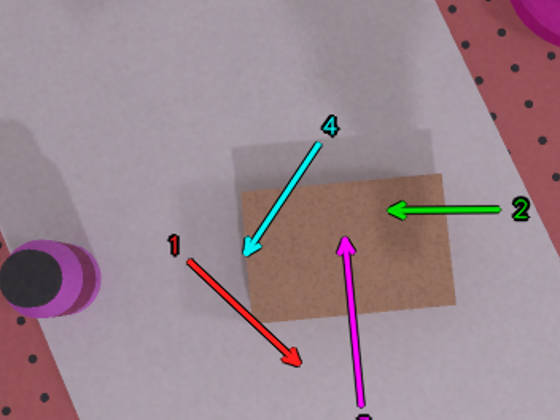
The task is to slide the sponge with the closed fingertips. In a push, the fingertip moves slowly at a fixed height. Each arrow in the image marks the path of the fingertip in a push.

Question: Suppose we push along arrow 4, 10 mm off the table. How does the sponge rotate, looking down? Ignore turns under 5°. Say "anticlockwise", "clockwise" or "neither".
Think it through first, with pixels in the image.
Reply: The push goes from [318, 144] to [246, 253].
In the image, it goes mostly down.
The center of mass is at [346, 249].
The push's line passes left of the center of mass.
Pushing down, left of the center of mass, turns it counterclockwise.
Answer: anticlockwise
